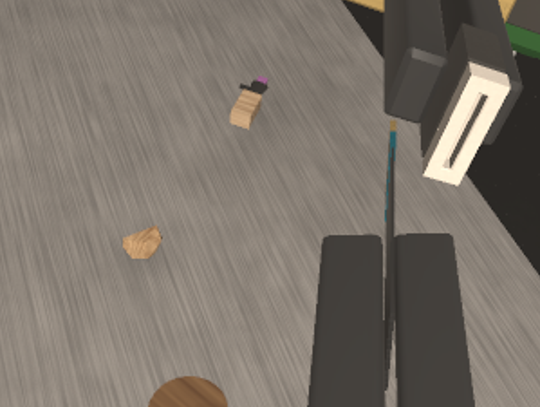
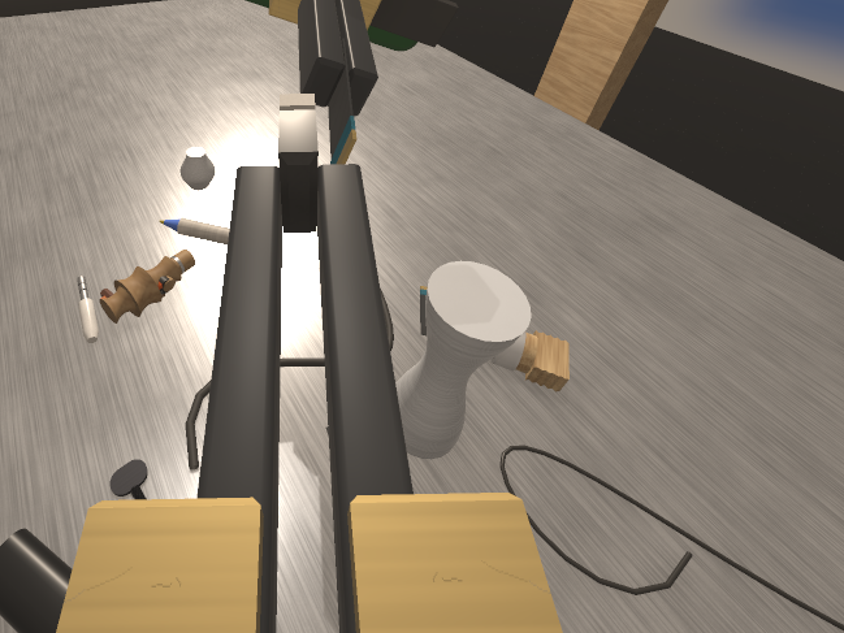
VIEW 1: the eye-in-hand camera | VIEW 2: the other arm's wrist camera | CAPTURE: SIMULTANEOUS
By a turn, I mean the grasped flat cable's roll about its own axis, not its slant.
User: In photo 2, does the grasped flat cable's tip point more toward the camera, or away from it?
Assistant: toward
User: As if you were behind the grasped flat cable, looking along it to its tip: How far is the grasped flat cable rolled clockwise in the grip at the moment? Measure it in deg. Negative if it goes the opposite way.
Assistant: +4
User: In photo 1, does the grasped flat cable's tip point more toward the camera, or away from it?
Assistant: away
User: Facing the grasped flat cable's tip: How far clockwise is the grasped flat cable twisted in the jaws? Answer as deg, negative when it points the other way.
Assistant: -4
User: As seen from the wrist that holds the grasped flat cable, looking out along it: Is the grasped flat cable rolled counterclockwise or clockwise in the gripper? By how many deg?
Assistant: clockwise, 4 degrees
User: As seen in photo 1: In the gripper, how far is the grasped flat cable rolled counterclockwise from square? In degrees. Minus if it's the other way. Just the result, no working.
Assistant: -4
